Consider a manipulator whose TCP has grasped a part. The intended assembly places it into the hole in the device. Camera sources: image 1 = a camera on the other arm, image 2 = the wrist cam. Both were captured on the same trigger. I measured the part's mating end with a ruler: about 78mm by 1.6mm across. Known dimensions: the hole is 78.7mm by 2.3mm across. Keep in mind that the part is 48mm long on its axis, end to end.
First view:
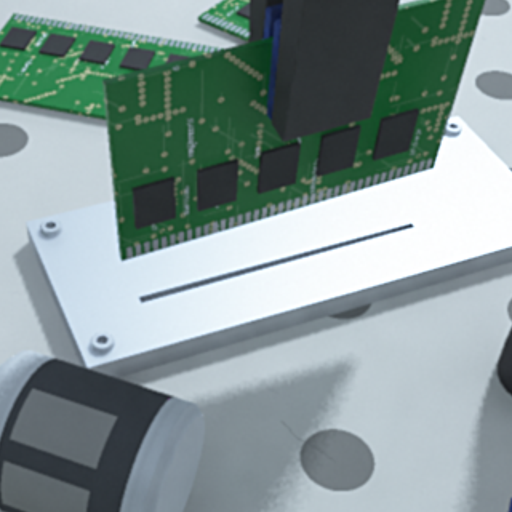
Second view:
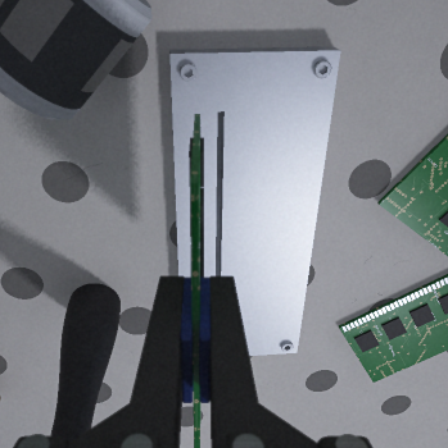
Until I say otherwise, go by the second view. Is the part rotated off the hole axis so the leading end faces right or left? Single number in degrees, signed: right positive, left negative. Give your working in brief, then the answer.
Leading end at [198, 237]
30 mm back along its center line: [197, 296]
If it were straight, that would be at [206, 301]
The difference has a component of 8.6 px left
At about 3.93 px/mm, that's 8.6 / 3.93 = 2.2 mm
Its back end leans asin(2.2 / 30) = 4° that way, so its leading end points right
=> 4
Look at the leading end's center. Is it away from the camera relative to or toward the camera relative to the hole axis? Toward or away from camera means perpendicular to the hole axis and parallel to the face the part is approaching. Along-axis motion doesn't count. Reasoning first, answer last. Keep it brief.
The second view: leading end at [198, 237], hole at [219, 214]
The first view: leading end at [282, 211], hole at [282, 260]
Let g be the gap along the axis, d the offset away from the second view's camera, and s the offset to the right in the second view
s ≈ -8.5 mm
In the second view it looks 5.6 mm out along the axis: 0.51 g + 0.86 d + 0.04 s = 5.6
In the first view it looks 11.0 mm out along the axis: 0.72 g + 0.44 d + 0.53 s = 11.0
Solving: g = 27.2 mm, d = -9.2 mm
=> Toward
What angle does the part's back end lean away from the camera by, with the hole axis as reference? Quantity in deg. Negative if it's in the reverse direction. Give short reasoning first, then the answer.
Leading end at [198, 237]
30 mm back along its center line: [197, 296]
If it were straight, that would be at [206, 301]
The difference has a component of 5.9 px toward the camera
At about 3.02 px/mm, that's 5.9 / 3.02 = 2.0 mm
Its back end leans asin(2.0 / 30) = 4° that way, so its leading end points away from the camera
=> -4
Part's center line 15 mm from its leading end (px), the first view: [288, 162]
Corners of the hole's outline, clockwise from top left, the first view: [142, 295], [408, 223], [412, 228], [145, 302]
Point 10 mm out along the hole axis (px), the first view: [286, 232]
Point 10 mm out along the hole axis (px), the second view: [222, 228]
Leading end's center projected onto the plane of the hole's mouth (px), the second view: [192, 197]
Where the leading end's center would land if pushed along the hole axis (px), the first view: [271, 294]
